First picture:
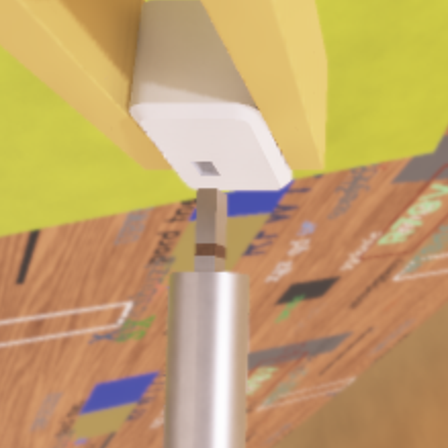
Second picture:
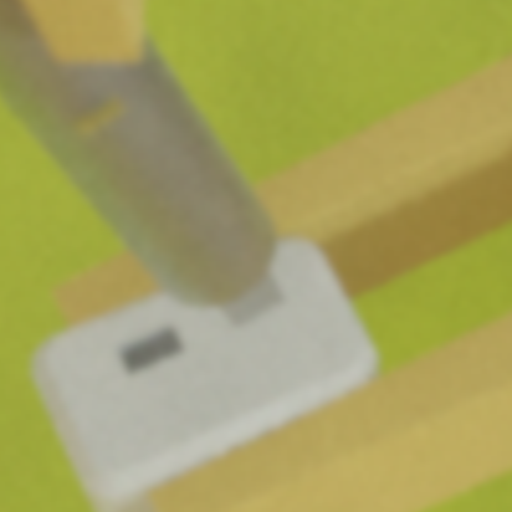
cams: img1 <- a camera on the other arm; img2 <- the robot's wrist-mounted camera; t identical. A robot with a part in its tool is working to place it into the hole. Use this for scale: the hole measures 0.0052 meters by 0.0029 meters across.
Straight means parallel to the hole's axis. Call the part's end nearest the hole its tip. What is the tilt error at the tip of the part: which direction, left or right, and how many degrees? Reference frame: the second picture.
Right, 11.7°
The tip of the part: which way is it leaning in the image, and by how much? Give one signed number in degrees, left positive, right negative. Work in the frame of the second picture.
-11.7°
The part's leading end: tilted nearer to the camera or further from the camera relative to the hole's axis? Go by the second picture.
Further
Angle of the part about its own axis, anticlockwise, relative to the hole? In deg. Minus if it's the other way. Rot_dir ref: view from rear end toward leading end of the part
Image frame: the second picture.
0.6
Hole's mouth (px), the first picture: (205, 168)
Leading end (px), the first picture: (212, 191)
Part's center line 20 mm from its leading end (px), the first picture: (207, 347)
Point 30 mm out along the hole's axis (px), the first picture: (187, 381)
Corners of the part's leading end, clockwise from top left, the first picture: (197, 187), (217, 188), (227, 194), (208, 194)
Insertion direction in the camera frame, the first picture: [0.00, -0.96, 0.28]
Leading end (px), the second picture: (255, 303)
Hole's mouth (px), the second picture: (150, 349)
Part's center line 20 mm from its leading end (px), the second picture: (174, 196)
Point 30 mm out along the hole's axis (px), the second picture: (86, 157)
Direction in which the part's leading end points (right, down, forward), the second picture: [0.17, 0.39, 0.91]
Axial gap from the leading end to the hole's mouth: 6.8 mm
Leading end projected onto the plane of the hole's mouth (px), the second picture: (264, 342)
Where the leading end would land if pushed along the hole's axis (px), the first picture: (216, 142)
